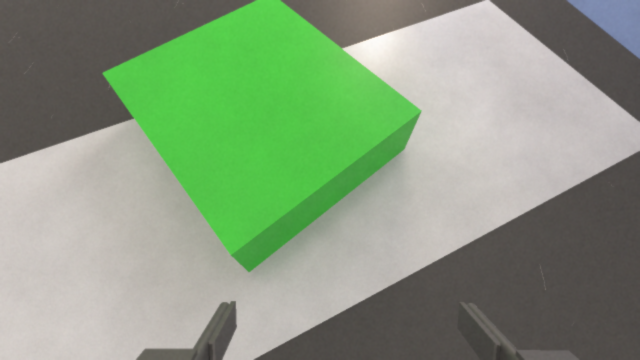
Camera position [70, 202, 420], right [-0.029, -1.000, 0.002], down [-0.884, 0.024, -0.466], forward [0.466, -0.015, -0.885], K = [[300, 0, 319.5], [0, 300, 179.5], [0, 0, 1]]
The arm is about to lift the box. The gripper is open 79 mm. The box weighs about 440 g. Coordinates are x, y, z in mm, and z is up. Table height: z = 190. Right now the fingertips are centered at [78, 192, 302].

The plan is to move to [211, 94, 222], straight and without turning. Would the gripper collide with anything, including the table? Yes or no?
Yes

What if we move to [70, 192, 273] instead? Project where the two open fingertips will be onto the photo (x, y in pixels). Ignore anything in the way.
[250, 339] and [434, 339]

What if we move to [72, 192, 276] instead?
[250, 332] and [436, 333]

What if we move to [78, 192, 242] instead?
[264, 322] and [411, 322]

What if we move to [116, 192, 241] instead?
[268, 251] and [400, 252]

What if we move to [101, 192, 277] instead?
[255, 262] and [423, 263]
